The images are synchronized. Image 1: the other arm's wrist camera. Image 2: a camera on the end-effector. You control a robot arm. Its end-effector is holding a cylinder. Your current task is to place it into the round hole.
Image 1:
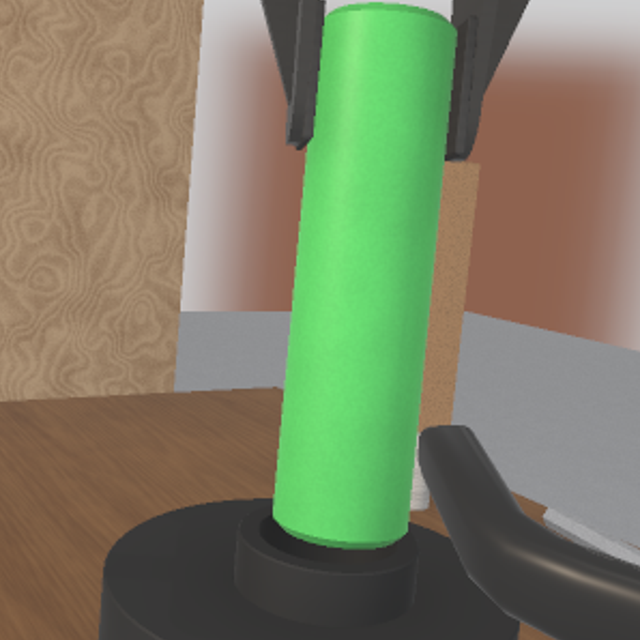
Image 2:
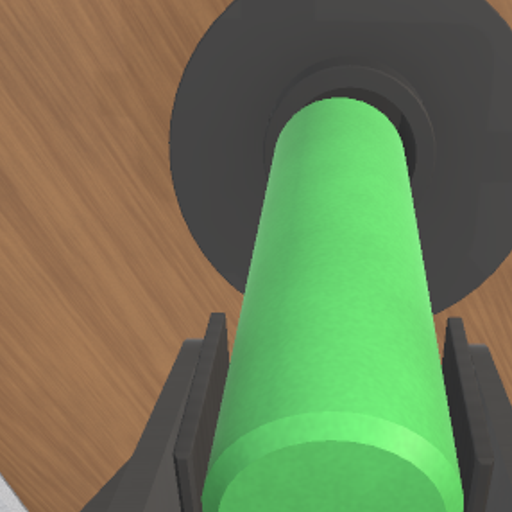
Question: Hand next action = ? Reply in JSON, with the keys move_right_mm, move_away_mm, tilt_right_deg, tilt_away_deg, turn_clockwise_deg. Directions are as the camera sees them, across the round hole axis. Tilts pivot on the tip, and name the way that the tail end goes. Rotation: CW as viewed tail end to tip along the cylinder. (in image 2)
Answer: {"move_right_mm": 2.2, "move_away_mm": -0.4, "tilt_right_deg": 1, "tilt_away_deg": -4, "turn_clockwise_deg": 0}
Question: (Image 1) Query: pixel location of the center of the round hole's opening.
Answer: (328, 534)
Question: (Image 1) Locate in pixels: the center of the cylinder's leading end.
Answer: (339, 529)
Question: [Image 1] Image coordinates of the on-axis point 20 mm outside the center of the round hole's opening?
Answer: (337, 441)
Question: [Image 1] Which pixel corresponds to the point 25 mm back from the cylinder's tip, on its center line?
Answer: (350, 411)
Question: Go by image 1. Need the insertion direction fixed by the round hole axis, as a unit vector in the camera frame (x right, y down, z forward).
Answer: [-0.09, 0.99, 0.11]
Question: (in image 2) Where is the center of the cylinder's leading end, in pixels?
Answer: (339, 161)
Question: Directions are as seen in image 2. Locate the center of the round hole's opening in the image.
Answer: (349, 157)
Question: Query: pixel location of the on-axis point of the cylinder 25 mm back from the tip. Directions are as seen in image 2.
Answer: (338, 208)
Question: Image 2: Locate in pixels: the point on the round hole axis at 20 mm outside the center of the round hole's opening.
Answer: (351, 187)
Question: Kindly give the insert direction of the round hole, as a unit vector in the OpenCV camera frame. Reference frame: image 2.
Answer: [0.00, -0.53, 0.85]
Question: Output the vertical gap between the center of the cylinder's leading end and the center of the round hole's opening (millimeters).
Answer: 1.0
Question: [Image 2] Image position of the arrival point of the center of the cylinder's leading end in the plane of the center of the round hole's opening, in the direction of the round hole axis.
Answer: (339, 160)
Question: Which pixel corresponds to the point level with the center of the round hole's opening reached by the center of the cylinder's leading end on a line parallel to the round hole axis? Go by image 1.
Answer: (338, 533)
